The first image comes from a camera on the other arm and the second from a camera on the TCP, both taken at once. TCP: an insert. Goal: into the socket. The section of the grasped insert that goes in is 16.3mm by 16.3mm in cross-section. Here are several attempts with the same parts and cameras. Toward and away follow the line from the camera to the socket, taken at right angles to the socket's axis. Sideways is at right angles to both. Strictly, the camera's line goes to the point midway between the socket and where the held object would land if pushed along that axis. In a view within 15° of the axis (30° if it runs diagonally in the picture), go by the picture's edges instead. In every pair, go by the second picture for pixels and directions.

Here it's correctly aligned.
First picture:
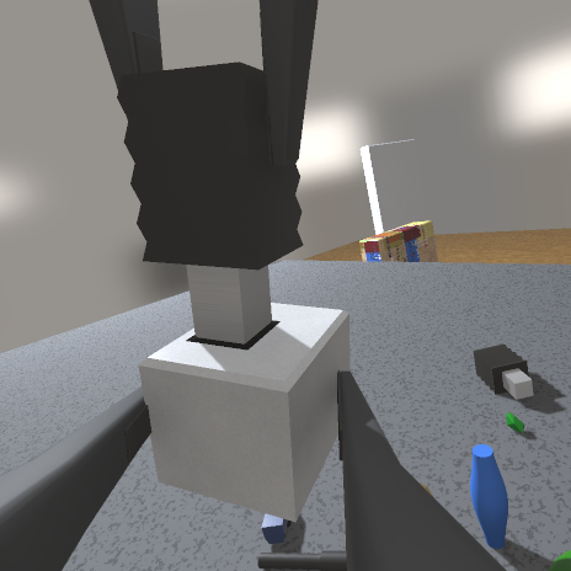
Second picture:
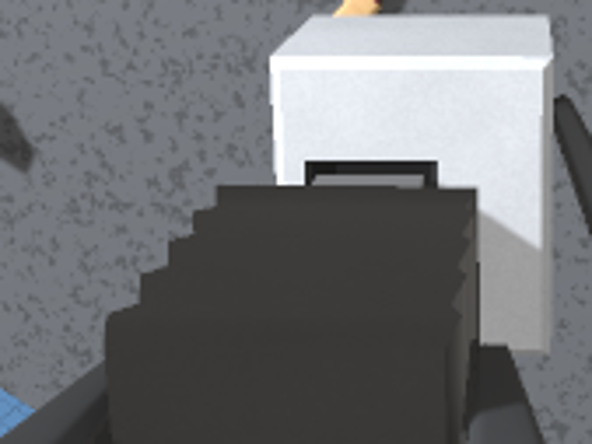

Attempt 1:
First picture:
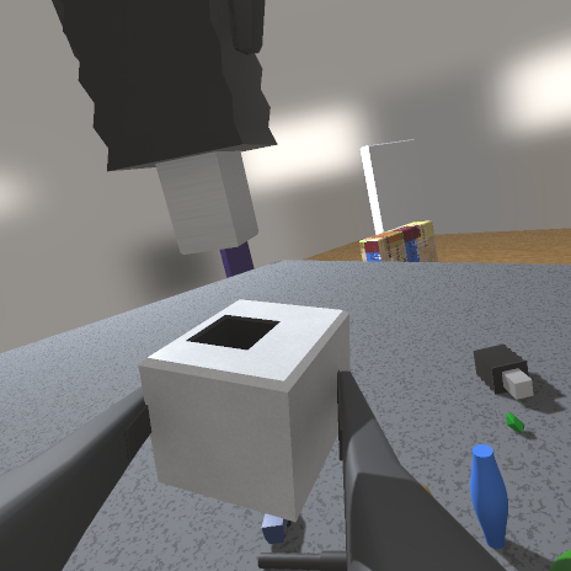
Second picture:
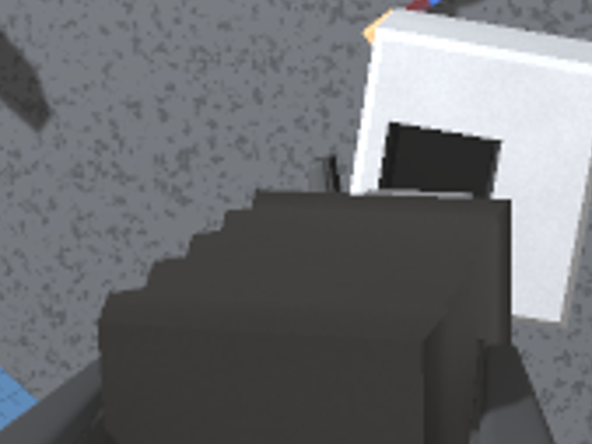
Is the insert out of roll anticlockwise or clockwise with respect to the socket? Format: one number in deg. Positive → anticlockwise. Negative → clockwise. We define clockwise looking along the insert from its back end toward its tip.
10

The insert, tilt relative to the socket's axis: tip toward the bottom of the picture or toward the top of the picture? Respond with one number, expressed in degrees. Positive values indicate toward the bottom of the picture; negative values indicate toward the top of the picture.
-1

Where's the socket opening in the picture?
[436, 186]

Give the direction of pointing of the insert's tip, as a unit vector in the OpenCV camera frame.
[0.15, -0.18, 0.97]

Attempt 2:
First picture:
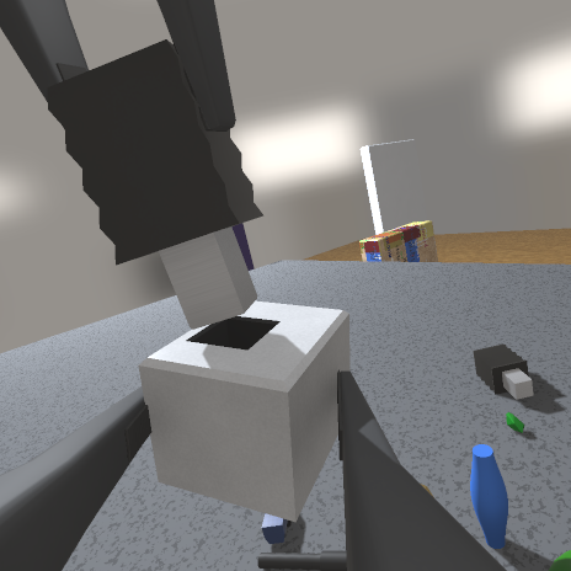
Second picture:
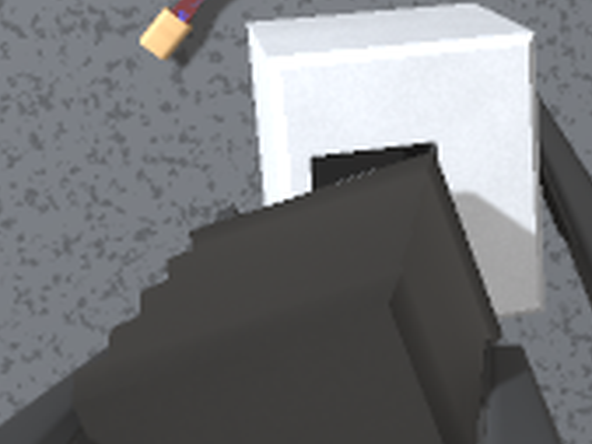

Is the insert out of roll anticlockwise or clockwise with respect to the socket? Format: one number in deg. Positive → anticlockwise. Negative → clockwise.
16

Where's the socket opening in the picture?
[378, 209]

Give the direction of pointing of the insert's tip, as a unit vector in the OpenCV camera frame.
[0.01, -0.24, 0.97]
